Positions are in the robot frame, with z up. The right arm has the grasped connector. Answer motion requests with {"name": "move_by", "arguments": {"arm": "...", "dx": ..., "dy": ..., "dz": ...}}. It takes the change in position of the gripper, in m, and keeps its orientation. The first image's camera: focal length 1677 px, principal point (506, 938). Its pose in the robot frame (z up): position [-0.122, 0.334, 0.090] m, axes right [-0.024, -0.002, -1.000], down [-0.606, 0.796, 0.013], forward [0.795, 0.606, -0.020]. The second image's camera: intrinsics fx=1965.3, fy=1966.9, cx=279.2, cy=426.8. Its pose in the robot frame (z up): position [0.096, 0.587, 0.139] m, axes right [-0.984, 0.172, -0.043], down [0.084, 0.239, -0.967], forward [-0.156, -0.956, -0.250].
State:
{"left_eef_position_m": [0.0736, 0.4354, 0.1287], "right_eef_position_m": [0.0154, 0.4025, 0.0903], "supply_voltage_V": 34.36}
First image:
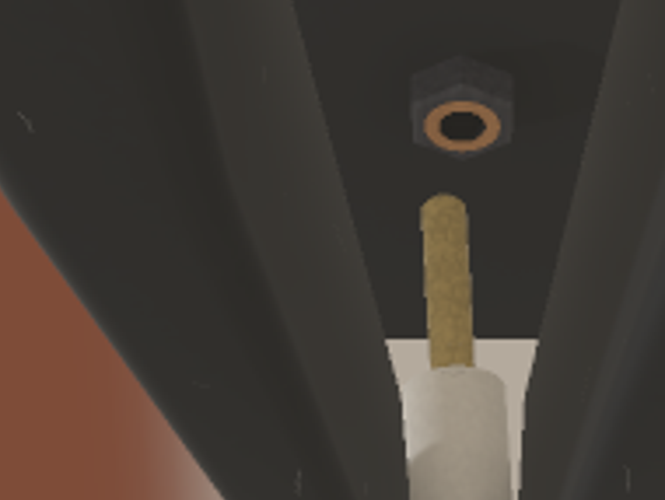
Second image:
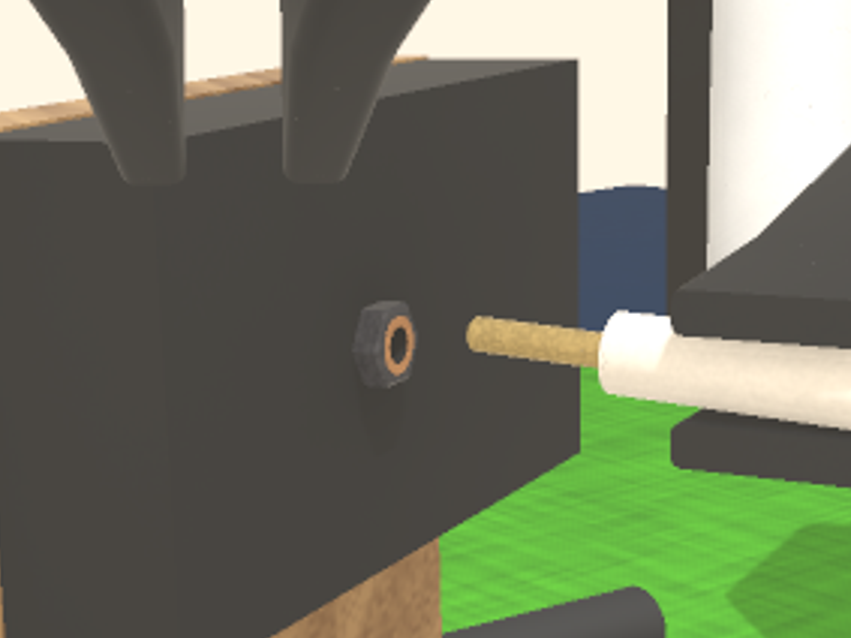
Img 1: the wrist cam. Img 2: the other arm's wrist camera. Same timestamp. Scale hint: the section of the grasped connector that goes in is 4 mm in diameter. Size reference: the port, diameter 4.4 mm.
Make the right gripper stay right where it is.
{"name": "move_by", "arguments": {"arm": "right", "dx": 0.0000, "dy": 0.0000, "dz": 0.0000}}
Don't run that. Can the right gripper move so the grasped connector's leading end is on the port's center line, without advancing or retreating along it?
{"name": "move_by", "arguments": {"arm": "right", "dx": 0.0010, "dy": 0.0011, "dz": -0.0018}}
